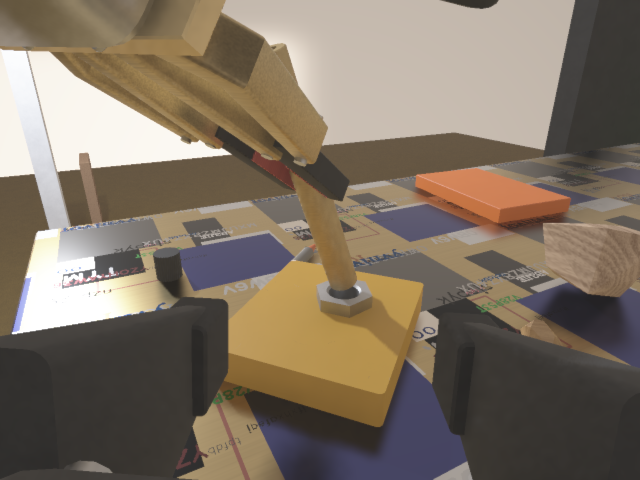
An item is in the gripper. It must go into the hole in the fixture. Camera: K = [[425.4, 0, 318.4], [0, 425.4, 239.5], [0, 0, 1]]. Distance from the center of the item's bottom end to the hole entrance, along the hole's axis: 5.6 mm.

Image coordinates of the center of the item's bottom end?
(343, 280)

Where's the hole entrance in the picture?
(343, 290)

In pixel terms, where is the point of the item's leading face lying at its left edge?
(329, 282)

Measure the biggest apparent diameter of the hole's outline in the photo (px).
30

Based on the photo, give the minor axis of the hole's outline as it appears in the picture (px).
15

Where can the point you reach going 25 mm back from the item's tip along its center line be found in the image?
(332, 247)

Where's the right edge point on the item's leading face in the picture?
(357, 278)

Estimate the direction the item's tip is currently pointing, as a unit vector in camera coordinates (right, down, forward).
[0.27, 0.78, 0.57]

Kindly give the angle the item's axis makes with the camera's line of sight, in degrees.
49

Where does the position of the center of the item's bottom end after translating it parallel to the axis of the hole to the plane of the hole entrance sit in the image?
(343, 289)

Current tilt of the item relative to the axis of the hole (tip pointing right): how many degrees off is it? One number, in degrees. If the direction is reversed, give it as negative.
+15

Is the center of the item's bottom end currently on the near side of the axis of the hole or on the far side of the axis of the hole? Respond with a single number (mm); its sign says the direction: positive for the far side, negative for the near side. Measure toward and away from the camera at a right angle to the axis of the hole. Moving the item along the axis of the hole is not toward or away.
+1.5

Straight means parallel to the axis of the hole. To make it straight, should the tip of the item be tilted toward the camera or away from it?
The tip should be tilted 14° toward the camera.

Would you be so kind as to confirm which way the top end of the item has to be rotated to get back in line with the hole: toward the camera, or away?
Away
